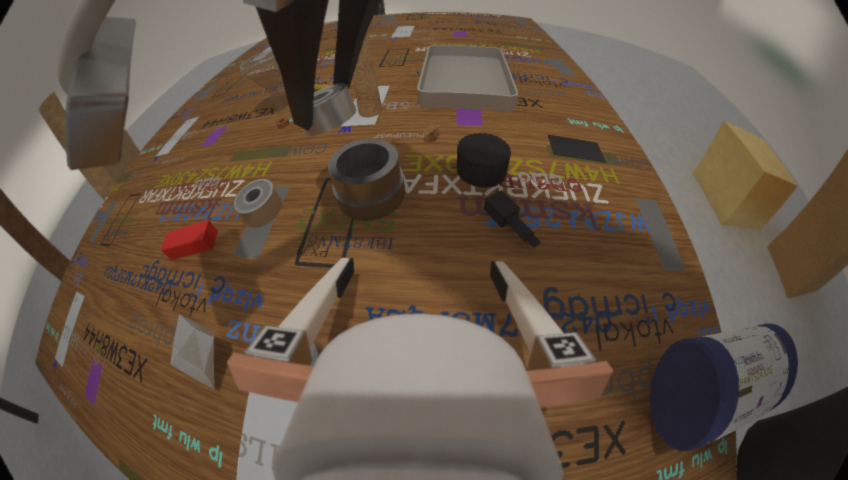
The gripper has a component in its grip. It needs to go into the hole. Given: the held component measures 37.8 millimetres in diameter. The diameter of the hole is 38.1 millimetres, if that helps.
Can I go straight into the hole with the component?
No. Swing the component's rear end 9° to the right and 10° nearer to the camera, pivoting on its lower end. Move the component 14.2 mm to the right and 14.7 mm nearer to the camera. Then guide it straight in.
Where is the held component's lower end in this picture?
[330, 120]
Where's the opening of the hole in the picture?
[362, 159]
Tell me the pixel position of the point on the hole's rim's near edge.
[367, 176]
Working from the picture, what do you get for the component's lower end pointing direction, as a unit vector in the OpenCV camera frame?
[0.25, 0.64, 0.73]
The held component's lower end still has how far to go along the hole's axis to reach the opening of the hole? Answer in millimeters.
29.3 mm
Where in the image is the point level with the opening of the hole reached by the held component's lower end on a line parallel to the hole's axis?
[340, 153]
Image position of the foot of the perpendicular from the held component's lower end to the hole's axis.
[354, 124]
